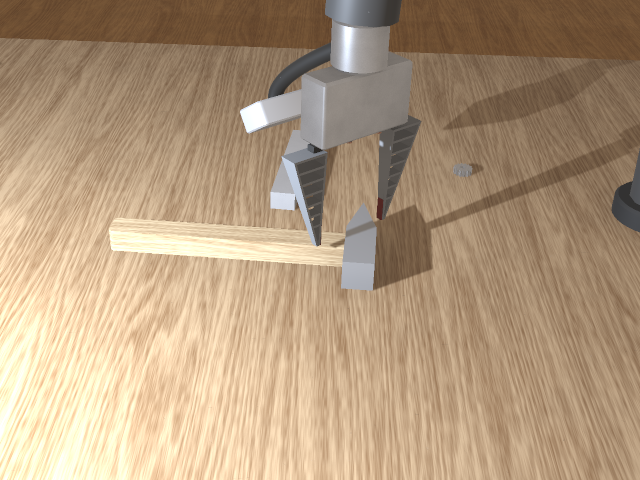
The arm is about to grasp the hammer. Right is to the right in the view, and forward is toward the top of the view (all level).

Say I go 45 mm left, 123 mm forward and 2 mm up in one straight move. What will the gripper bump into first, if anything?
Nothing
